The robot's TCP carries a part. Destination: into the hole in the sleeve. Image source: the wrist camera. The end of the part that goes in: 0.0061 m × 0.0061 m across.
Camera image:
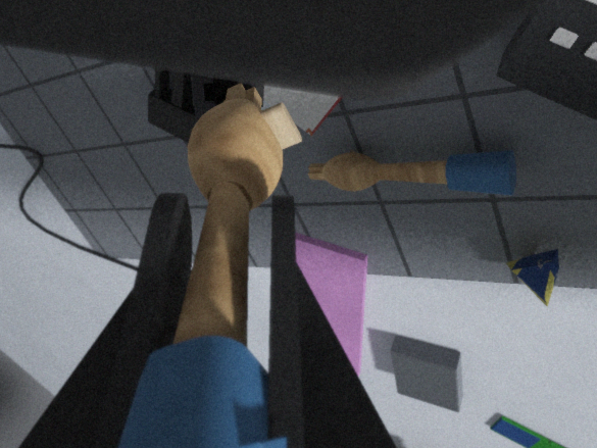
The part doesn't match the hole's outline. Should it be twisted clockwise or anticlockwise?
clockwise

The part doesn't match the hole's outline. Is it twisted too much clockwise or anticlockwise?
anticlockwise

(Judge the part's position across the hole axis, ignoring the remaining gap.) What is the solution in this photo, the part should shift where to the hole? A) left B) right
A

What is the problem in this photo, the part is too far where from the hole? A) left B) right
B

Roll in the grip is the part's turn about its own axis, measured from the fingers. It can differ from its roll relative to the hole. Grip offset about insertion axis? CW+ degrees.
-27.6°
